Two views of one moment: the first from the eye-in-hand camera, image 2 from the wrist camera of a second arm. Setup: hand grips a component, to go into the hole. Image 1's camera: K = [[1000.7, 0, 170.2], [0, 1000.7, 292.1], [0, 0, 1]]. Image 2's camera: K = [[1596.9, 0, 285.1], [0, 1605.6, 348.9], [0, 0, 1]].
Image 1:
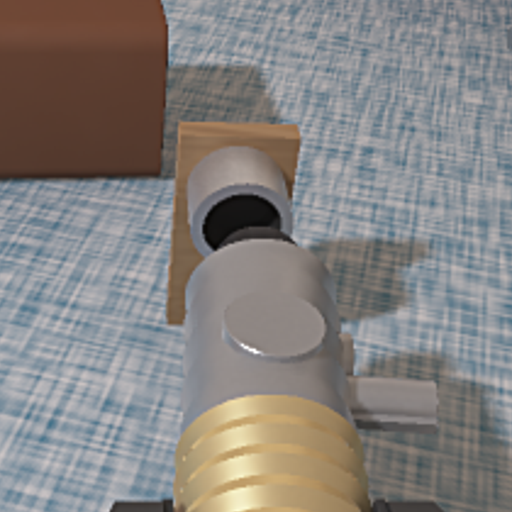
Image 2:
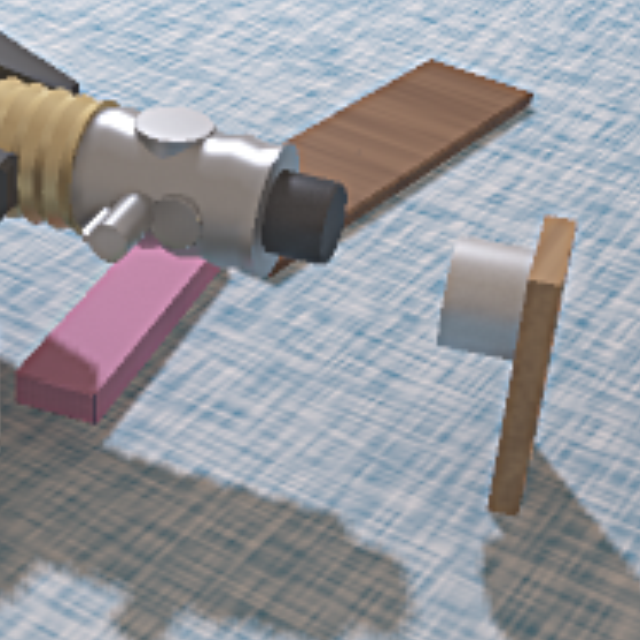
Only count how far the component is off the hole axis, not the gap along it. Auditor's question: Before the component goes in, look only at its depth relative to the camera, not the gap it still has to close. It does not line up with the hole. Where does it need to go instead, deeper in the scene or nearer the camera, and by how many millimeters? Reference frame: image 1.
Deeper in the scene, 6.7 mm
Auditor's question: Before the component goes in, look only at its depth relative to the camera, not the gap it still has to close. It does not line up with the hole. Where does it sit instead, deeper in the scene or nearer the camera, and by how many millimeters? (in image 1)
Nearer the camera, 6.7 mm
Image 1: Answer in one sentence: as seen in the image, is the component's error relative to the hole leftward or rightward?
Its error is rightward.
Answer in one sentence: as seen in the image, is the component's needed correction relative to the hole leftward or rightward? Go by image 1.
Its needed correction is leftward.
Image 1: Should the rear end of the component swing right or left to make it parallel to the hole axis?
right
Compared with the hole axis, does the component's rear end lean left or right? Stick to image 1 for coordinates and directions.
left
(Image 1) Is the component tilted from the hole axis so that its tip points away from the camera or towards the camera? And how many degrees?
1° away
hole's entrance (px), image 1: [242, 227]
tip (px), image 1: [258, 260]
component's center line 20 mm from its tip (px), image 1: [263, 357]
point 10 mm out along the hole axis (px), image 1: [249, 265]
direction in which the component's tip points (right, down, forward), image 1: [0.04, -0.62, 0.79]
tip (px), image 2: [334, 224]
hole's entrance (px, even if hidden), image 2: [449, 290]
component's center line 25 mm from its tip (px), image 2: [173, 186]
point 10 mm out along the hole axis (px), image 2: [381, 277]
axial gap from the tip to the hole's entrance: 17.8 mm
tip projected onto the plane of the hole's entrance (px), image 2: [456, 248]
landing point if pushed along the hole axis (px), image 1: [244, 190]
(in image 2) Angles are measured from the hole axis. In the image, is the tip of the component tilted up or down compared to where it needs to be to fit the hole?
down
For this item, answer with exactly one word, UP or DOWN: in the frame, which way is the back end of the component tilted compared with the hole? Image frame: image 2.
UP
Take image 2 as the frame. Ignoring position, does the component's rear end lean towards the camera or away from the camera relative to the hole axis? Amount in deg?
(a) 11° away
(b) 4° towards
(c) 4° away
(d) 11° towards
c
